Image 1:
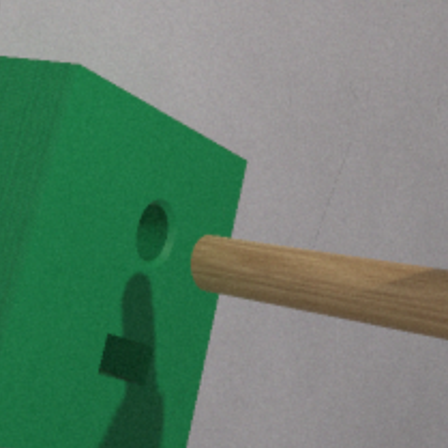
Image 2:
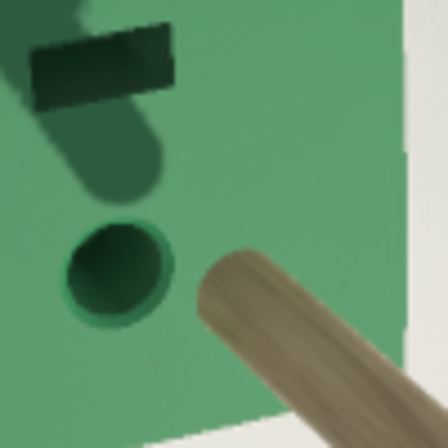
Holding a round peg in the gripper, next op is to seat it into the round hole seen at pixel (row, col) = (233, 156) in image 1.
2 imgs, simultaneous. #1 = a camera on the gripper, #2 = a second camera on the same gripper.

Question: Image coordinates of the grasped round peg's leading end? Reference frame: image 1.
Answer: (208, 262)
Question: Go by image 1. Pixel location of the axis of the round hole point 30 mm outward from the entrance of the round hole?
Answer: (336, 279)
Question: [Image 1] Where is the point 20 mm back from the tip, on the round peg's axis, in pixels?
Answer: (334, 285)
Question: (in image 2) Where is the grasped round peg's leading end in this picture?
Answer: (237, 291)
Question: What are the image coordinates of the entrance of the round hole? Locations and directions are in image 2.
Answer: (117, 274)
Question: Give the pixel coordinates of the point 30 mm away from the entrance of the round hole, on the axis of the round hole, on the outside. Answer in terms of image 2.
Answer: (234, 422)
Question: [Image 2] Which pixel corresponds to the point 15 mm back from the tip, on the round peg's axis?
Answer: (325, 372)
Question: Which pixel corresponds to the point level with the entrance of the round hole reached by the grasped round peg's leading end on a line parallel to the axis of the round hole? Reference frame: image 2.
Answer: (182, 232)
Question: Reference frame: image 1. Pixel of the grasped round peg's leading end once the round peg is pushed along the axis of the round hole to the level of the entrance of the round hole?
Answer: (130, 242)
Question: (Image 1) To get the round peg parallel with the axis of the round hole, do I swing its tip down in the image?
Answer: No
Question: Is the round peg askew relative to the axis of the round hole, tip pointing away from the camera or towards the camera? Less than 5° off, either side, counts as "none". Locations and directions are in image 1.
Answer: Away
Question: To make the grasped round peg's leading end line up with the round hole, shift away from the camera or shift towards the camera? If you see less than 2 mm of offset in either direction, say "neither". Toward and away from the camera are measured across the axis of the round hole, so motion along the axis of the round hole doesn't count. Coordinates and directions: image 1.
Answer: Away
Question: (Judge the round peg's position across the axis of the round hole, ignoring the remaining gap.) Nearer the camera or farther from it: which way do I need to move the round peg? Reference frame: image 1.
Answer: Farther from it.
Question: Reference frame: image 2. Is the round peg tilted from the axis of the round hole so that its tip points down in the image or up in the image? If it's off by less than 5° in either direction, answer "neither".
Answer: neither
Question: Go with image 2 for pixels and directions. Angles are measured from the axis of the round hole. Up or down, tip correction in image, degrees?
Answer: Down 3°
